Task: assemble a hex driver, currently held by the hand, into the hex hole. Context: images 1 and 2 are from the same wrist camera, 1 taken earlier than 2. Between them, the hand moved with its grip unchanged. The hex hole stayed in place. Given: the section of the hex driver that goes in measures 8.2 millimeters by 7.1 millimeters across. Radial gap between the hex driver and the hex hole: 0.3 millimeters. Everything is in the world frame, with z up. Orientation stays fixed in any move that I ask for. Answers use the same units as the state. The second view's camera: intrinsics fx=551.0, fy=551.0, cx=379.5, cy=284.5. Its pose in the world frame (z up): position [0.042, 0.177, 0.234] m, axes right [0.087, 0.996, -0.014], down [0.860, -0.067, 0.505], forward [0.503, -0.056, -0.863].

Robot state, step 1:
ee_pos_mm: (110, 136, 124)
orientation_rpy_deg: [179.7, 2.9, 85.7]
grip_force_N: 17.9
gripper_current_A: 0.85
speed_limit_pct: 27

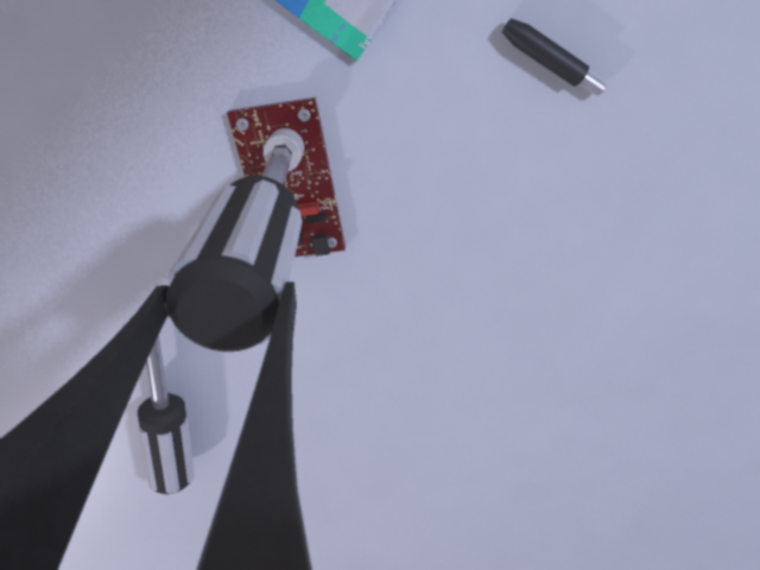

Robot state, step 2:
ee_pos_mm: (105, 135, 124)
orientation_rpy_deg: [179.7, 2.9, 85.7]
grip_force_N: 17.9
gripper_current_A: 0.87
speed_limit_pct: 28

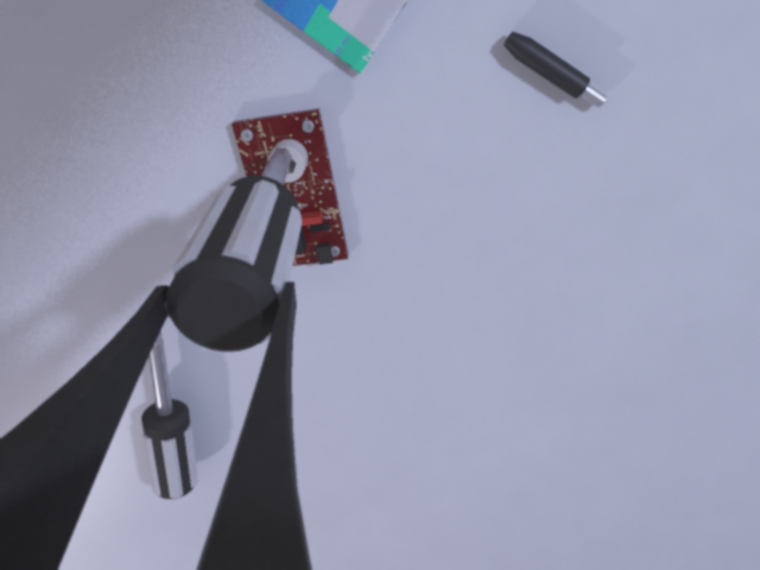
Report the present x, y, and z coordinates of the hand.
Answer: (105, 135, 124)

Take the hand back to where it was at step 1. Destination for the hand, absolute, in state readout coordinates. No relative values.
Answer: (110, 136, 124)
